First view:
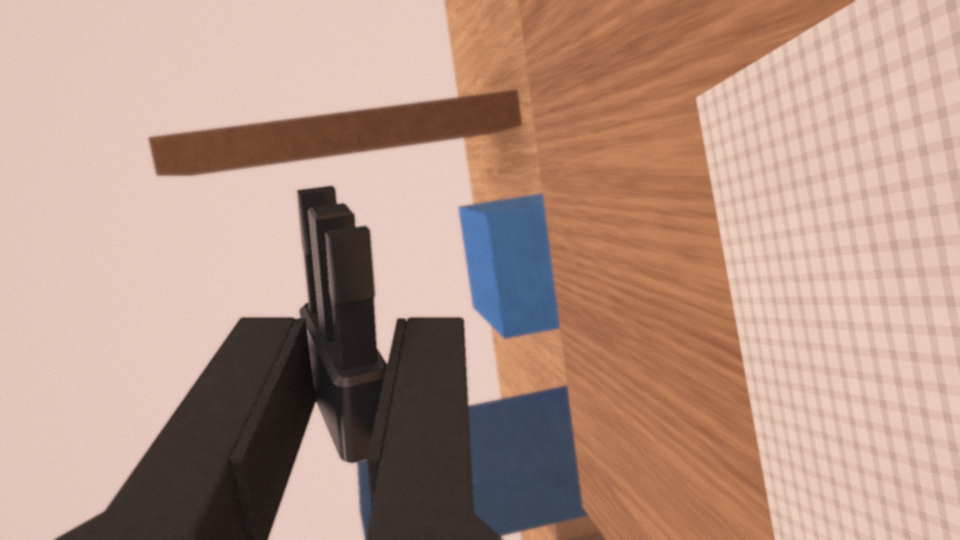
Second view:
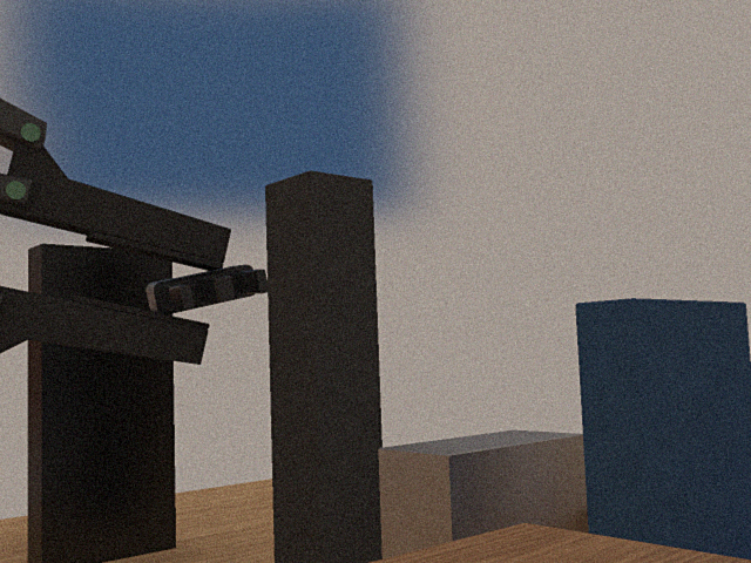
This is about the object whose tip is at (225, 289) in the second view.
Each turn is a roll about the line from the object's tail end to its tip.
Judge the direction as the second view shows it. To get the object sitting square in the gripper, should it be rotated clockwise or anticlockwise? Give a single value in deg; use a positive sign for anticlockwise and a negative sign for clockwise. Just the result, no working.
-25

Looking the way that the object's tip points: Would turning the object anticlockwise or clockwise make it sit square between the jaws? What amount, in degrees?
anticlockwise, 25°
